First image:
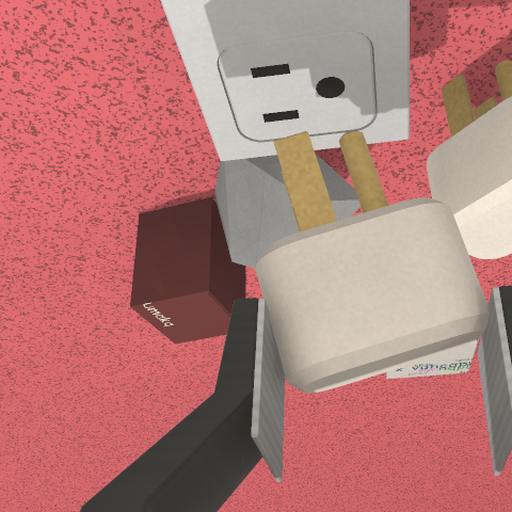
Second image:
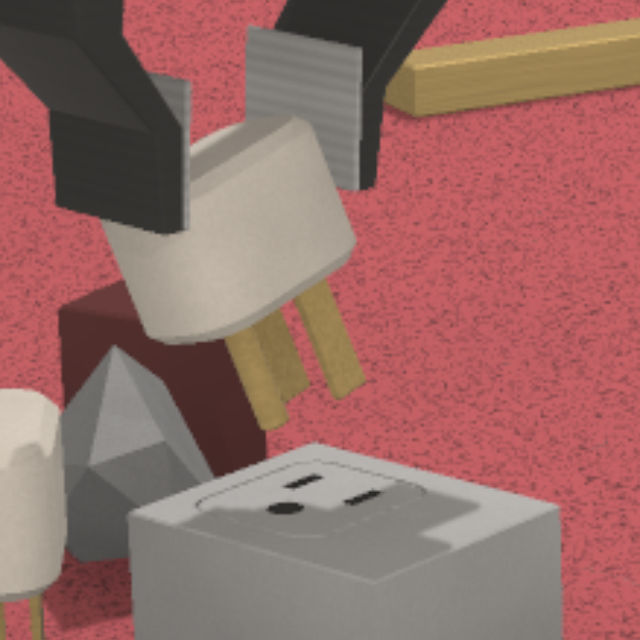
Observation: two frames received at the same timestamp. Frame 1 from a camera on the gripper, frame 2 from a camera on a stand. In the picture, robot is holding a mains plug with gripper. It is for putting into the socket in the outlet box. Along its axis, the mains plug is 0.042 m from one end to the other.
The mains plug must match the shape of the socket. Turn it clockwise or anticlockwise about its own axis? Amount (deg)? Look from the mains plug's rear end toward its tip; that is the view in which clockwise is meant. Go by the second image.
Anticlockwise, 1 degree

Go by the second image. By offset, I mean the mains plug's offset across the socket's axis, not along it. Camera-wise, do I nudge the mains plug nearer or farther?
farther

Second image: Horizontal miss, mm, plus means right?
-0.9 mm

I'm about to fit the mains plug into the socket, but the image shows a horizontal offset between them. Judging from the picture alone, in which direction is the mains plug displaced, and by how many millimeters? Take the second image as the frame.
Left, 0.9 mm.

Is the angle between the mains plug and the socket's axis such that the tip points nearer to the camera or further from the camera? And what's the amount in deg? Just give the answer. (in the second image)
Nearer, 1 degree

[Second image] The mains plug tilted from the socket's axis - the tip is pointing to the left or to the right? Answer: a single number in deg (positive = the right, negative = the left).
19
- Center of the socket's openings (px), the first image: (301, 91)
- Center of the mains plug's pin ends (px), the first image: (320, 144)
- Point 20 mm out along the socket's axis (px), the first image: (306, 169)
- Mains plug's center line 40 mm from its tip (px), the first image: (387, 349)
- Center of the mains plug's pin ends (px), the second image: (301, 408)
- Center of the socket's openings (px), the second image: (310, 498)
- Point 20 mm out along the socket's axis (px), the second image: (305, 375)
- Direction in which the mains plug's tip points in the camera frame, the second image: [0.37, 0.90, 0.23]
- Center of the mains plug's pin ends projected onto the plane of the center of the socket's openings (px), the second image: (305, 505)
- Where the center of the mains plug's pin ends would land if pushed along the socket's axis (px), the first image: (315, 83)

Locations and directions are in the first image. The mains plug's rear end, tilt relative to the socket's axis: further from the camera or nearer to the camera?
Further
